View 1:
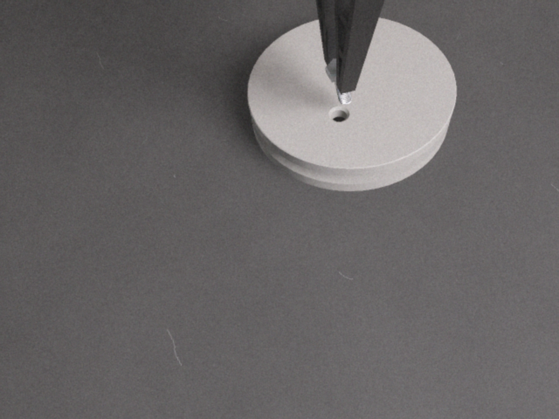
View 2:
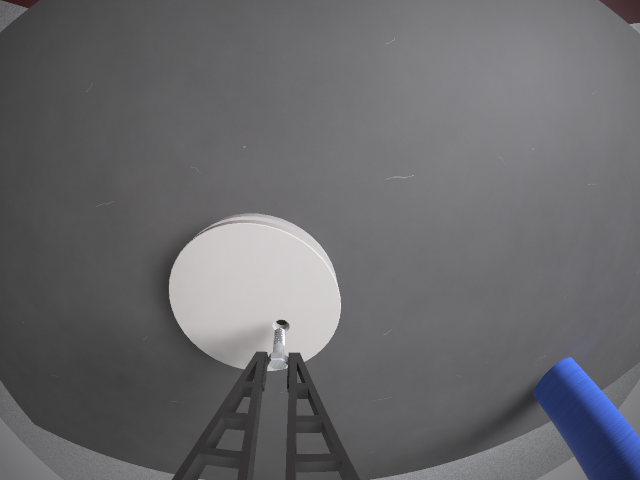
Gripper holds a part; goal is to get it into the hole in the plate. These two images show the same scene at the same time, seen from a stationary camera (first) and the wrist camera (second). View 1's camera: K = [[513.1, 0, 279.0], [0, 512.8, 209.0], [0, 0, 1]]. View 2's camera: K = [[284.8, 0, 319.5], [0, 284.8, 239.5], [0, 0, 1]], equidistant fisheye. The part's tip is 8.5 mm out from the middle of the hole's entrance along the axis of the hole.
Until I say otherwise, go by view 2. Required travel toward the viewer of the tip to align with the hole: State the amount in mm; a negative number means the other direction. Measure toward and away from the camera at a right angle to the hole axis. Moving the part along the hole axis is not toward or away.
-2.8
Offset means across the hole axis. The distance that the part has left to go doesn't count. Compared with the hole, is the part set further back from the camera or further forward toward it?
Further forward
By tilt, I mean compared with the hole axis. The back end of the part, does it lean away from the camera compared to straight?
Yes
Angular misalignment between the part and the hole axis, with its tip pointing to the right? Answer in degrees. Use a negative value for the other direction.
-2
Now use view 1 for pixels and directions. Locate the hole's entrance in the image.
(339, 114)
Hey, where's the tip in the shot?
(345, 99)
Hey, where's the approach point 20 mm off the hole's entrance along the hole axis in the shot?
(339, 82)
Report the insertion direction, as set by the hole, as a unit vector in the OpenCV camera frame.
[0.09, 0.51, 0.86]
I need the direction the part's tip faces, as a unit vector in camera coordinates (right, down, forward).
[0.26, 0.45, 0.86]
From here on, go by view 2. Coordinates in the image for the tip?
(279, 331)
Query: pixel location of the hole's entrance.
(281, 326)
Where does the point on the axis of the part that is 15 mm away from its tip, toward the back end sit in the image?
(278, 353)
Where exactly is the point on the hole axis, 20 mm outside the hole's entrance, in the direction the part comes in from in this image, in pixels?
(278, 349)
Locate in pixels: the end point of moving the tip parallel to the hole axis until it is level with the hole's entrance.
(281, 322)
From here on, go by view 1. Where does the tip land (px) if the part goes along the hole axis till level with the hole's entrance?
(345, 112)
